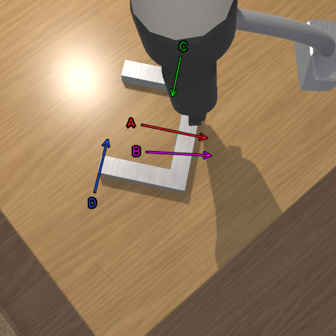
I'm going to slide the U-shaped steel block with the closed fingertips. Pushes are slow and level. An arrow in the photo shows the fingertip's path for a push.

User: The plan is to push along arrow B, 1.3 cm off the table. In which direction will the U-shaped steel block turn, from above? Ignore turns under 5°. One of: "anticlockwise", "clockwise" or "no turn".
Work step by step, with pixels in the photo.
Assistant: The push goes from [146, 151] to [210, 155].
In the photo, it goes mostly right.
The center of mass is at [164, 127].
The push's line passes below the center of mass.
Pushing right, below the center of mass, turns it counterclockwise.
Answer: anticlockwise
